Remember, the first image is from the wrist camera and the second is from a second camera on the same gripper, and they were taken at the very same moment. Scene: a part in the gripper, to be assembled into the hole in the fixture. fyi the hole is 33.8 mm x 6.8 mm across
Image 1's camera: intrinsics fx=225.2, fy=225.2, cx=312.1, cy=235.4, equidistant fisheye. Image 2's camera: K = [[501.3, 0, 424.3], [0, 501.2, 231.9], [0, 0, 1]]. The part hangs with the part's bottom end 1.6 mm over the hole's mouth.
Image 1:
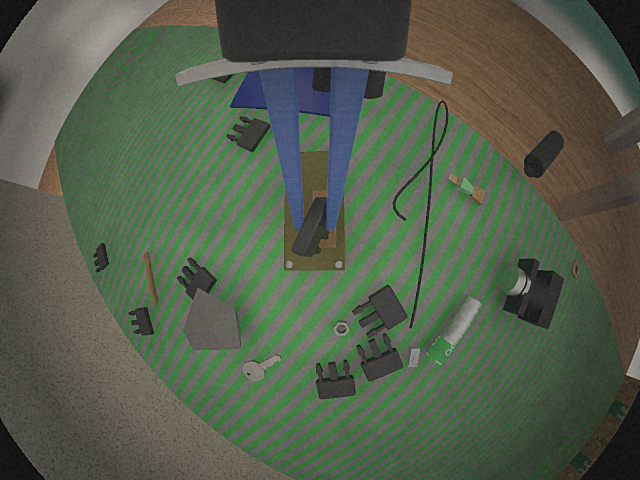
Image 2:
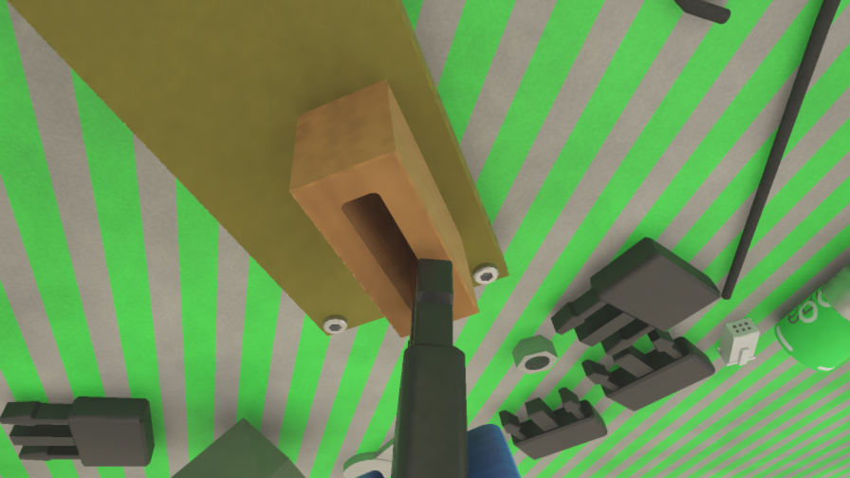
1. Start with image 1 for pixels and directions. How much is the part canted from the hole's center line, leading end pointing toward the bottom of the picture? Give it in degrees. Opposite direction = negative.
+1.2

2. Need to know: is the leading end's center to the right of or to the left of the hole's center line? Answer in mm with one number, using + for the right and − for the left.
+0.4

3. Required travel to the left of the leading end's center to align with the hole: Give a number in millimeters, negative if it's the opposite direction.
+0.4

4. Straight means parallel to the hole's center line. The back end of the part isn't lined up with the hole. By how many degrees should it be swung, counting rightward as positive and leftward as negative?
+8.7°

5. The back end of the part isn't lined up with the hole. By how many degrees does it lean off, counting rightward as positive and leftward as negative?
-8.7°

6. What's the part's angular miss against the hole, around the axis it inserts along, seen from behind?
25.8 degrees clockwise

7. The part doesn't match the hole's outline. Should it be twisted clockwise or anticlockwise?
anticlockwise

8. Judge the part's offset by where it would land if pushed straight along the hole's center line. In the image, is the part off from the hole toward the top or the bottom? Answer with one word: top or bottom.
bottom

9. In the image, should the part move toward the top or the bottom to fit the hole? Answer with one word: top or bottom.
top

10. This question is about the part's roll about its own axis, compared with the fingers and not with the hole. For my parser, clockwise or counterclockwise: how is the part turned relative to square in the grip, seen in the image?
clockwise

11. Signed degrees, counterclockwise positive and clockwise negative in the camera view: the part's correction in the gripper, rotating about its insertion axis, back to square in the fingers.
26.1°
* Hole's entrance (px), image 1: [324, 217]
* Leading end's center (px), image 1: [324, 234]
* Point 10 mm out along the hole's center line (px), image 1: [322, 215]
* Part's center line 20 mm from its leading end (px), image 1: [317, 230]
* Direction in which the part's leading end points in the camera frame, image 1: [0.28, 0.11, 0.95]
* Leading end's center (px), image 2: [427, 308]
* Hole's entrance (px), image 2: [398, 262]
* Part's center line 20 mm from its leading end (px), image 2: [424, 405]
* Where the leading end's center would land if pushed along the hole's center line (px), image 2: [426, 302]
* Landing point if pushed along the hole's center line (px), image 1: [324, 234]

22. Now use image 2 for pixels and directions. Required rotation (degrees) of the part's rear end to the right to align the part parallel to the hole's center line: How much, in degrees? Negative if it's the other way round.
+8.7

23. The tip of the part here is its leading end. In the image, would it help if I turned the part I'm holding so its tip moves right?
No
